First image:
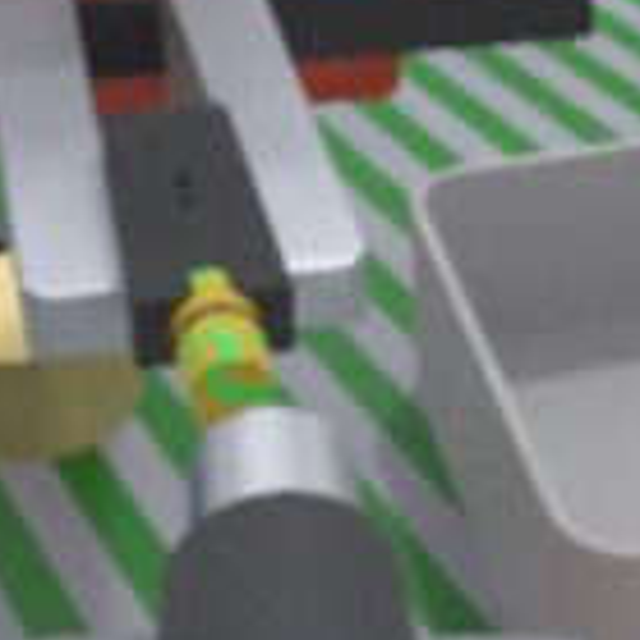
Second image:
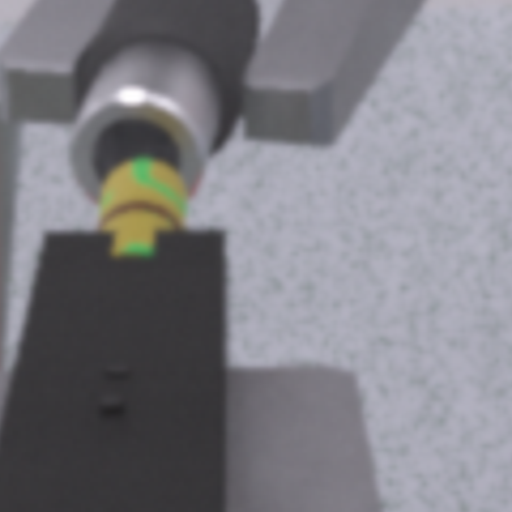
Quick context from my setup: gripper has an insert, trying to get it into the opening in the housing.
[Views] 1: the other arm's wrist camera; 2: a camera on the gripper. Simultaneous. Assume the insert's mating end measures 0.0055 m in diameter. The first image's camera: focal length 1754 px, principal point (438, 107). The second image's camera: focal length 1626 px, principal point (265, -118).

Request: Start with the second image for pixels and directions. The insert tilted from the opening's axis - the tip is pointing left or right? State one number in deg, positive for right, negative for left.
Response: -6

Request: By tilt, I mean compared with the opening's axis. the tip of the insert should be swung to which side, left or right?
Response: right

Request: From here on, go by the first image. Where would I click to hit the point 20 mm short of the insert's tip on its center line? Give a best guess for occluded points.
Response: (196, 256)

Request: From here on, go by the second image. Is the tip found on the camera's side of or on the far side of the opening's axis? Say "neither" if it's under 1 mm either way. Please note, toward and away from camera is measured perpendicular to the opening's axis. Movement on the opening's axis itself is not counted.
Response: camera's side

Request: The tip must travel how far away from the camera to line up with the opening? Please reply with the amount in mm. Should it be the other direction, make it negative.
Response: 1.5

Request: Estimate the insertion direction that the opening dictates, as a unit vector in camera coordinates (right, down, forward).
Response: [0.08, -0.27, 0.96]

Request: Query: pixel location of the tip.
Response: (145, 197)

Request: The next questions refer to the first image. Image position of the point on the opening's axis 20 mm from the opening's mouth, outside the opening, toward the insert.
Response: (255, 312)

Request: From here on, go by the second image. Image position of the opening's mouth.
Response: (136, 158)

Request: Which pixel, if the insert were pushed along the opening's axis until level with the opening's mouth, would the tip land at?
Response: (162, 146)

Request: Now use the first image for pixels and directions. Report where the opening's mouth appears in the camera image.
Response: (270, 476)

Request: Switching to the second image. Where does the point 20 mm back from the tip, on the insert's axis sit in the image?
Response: (124, 373)

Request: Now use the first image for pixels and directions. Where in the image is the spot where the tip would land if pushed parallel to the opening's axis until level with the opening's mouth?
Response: (237, 464)

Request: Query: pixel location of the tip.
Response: (233, 395)

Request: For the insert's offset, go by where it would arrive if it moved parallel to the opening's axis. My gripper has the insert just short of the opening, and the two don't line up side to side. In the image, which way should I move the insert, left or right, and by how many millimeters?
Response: Right, 1.8 mm

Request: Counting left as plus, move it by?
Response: -1.8 mm
